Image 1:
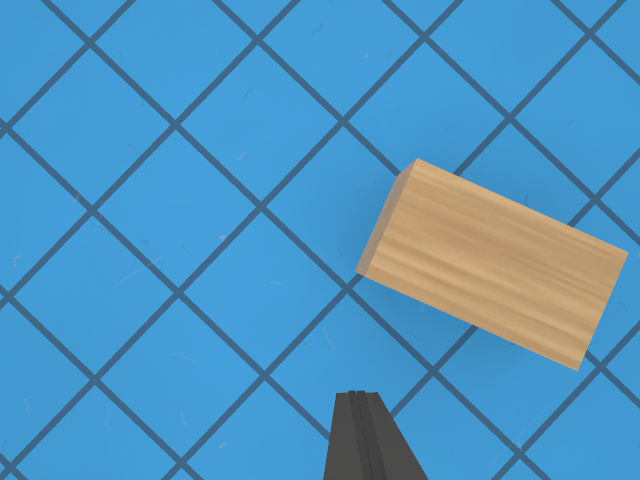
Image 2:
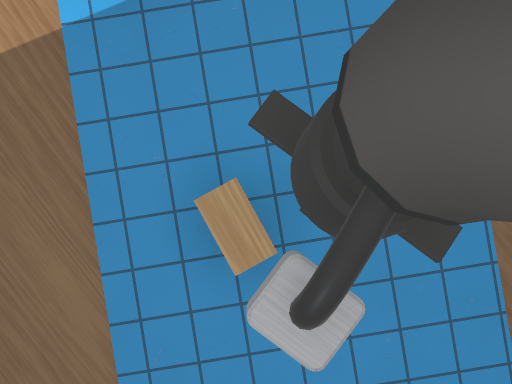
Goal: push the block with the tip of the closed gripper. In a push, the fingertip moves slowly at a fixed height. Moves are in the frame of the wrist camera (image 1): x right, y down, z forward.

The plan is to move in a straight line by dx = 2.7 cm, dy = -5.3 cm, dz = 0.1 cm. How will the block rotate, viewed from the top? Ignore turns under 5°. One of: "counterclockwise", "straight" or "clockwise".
clockwise

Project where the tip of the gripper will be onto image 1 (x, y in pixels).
(464, 191)

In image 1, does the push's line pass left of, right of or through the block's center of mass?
Left of it

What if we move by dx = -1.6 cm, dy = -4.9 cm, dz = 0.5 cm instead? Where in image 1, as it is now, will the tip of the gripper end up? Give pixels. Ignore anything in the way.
(291, 209)

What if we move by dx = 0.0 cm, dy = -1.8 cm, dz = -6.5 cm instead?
(389, 425)
